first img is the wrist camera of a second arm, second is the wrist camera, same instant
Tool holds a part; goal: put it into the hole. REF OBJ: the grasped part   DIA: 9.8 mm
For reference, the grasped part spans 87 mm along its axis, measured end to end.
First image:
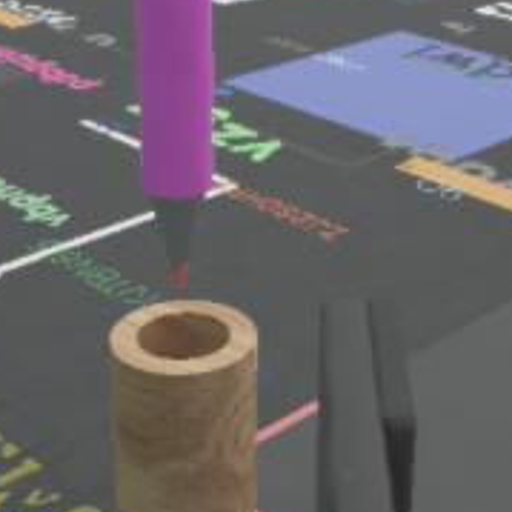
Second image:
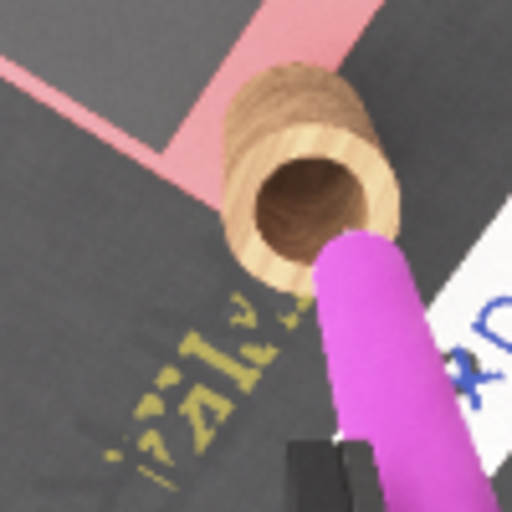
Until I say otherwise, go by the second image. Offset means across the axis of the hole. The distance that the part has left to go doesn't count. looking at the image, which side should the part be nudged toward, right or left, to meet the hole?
left
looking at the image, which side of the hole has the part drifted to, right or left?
right
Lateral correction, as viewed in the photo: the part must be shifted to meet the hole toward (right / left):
Left
